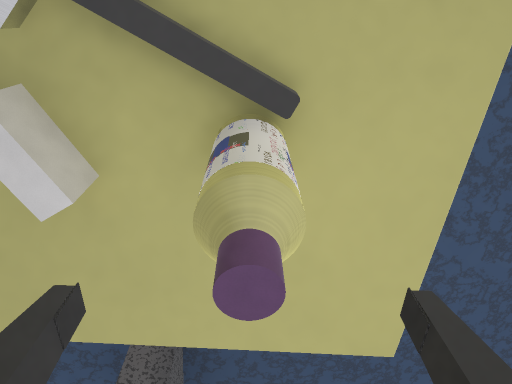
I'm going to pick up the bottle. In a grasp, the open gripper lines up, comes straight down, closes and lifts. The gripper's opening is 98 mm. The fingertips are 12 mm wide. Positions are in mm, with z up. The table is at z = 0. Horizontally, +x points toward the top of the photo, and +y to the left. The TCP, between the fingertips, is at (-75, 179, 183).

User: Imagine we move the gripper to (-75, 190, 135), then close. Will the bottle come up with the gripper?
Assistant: No

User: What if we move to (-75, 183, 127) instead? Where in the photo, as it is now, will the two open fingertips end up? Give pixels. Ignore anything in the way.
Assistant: (129, 206) and (347, 211)

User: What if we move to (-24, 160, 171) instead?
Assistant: (129, 120) and (489, 129)

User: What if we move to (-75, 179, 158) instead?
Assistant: (112, 248) and (377, 253)

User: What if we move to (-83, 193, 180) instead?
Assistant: (50, 309) and (353, 313)
